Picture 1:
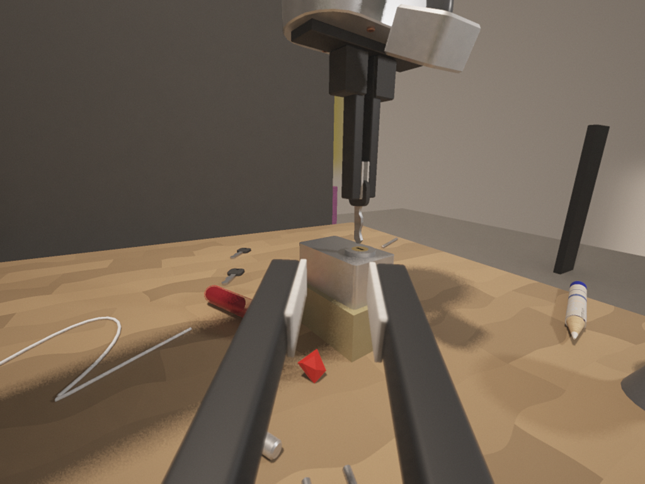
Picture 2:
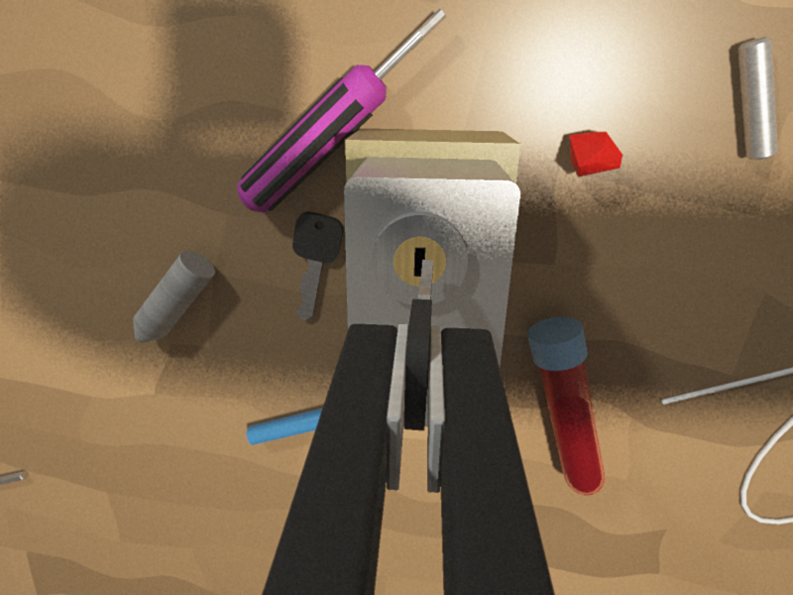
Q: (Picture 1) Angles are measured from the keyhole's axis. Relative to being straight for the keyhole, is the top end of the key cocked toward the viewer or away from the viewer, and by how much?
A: Away from the viewer, 5°
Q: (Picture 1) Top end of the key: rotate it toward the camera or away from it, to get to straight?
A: Toward
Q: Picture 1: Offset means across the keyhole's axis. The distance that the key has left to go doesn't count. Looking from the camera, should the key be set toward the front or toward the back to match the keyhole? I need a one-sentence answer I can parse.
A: It should be set toward the back.
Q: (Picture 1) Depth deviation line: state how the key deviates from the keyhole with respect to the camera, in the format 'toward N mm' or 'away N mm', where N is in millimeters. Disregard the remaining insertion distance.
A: toward 2 mm
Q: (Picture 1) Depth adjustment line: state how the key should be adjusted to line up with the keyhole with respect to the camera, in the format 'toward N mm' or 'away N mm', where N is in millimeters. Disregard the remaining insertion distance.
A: away 2 mm
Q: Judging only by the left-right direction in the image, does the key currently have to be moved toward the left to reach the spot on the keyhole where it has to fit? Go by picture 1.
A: No
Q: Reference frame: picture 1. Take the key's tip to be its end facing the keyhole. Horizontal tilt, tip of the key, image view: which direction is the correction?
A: Left
